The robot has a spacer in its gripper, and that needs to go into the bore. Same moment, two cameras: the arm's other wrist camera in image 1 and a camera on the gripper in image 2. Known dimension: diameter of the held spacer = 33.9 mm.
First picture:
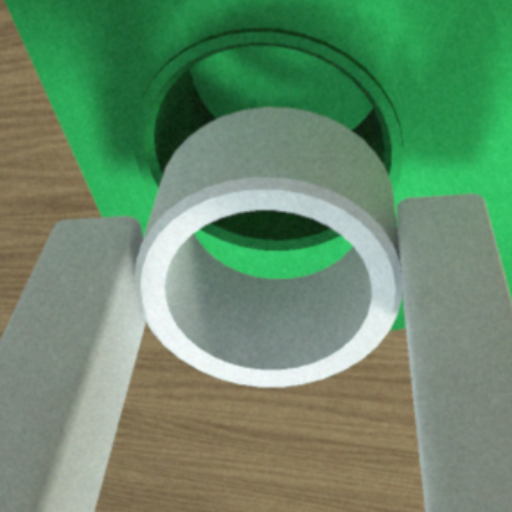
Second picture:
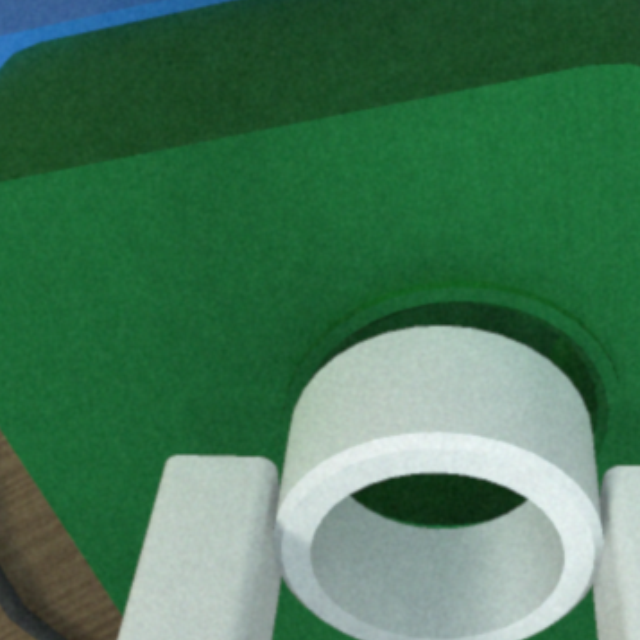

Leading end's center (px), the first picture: [276, 208]
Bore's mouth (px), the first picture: [267, 153]
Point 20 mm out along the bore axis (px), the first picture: [247, 243]
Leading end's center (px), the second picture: [439, 451]
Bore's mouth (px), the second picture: [452, 433]
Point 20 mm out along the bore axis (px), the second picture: [460, 557]
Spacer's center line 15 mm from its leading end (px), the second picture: [437, 550]
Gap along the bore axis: 7.7 mm
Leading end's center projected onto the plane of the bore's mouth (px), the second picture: [437, 406]
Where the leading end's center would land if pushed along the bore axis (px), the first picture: [282, 176]
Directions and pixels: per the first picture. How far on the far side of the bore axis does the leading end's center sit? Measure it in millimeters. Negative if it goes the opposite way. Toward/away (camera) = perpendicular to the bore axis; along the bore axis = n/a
3.6
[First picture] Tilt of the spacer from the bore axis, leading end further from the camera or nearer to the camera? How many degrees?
Further, 1.1 degrees
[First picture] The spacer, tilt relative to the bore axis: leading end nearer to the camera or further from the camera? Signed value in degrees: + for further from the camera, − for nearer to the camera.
1.1
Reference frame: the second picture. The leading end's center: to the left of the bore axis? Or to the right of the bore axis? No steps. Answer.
Left
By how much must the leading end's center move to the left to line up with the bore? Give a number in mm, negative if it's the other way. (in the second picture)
-1.6
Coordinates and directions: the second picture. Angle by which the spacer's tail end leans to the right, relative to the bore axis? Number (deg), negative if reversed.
-3.3
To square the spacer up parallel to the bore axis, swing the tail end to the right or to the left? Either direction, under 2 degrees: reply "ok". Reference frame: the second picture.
Right
